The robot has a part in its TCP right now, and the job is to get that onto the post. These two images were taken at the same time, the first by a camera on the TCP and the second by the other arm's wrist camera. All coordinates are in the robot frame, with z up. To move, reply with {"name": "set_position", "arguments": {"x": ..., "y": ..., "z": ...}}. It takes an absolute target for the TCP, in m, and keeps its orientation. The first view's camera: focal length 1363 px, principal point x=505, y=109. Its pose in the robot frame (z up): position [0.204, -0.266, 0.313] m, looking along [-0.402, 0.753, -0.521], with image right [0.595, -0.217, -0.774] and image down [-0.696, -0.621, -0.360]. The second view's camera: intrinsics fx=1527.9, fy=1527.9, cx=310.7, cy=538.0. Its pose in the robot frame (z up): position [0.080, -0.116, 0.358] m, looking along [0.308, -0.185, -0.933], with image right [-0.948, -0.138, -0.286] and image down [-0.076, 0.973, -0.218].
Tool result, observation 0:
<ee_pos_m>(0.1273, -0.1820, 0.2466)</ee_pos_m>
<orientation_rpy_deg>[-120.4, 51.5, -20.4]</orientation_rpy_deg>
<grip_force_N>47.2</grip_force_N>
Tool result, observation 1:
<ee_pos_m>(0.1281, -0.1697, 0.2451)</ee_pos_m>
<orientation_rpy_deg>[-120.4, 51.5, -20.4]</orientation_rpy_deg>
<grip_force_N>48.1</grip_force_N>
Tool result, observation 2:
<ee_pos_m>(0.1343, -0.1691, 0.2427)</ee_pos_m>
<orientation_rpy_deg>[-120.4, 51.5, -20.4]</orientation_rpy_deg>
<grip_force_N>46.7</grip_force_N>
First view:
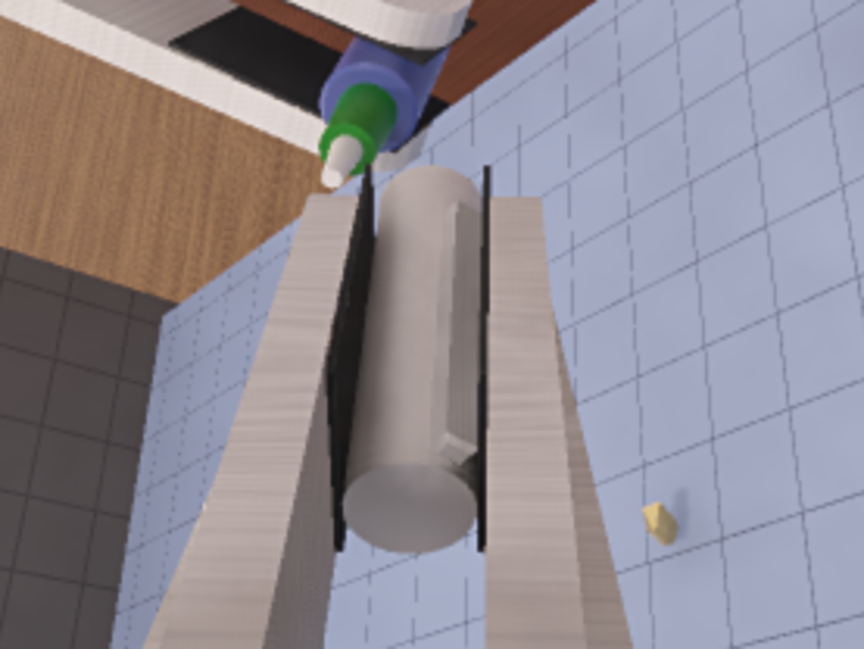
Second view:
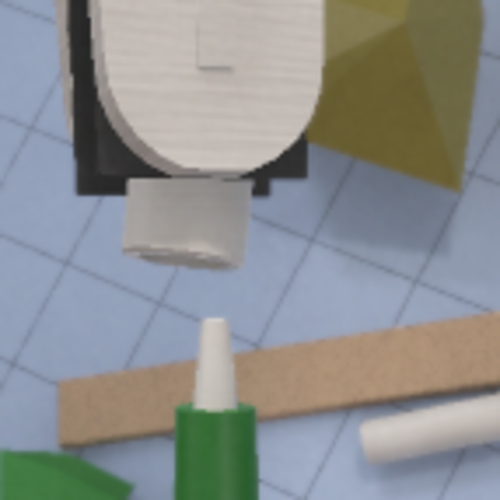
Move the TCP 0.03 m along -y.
{"name": "set_position", "arguments": {"x": 0.1343, "y": -0.1991, "z": 0.2427}}
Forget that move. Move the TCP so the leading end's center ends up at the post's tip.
{"name": "set_position", "arguments": {"x": 0.1274, "y": -0.1613, "z": 0.2496}}
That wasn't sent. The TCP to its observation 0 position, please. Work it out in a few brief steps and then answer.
Now at (0.1343, -0.1691, 0.2427)
Move by (-0.0070, -0.0129, 0.0039)
x: 0.1343 - 0.0070 = 0.1273
y: -0.1691 - 0.0129 = -0.1820
z: 0.2427 + 0.0039 = 0.2466
Final answer: {"name": "set_position", "arguments": {"x": 0.1273, "y": -0.1820, "z": 0.2466}}
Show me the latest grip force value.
46.7 N
